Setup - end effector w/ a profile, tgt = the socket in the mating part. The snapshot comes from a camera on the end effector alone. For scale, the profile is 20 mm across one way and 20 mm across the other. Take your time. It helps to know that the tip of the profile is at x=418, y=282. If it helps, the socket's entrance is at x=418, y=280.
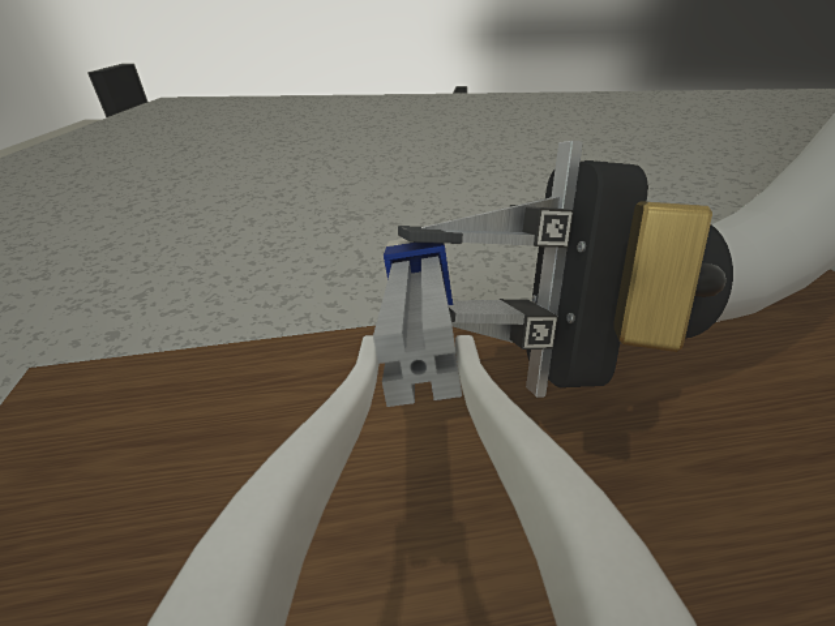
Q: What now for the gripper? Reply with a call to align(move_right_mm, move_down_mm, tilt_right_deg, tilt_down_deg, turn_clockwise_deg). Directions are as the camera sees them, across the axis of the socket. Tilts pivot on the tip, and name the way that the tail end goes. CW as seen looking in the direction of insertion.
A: align(0.0, -0.2, 0, 0, 0)
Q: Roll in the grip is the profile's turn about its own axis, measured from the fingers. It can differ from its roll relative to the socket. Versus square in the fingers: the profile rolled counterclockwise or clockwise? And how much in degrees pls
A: 8.8° counterclockwise
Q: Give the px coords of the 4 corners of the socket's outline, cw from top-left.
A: x=391, y=261, x=438, y=253, x=445, y=299, x=399, y=306
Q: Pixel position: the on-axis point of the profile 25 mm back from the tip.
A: x=418, y=298
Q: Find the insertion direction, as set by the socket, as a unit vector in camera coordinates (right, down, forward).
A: [0.00, -0.31, 0.95]
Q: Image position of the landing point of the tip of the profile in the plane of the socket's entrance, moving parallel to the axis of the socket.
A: x=418, y=280
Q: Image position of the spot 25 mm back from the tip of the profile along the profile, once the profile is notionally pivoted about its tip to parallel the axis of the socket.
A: x=418, y=298
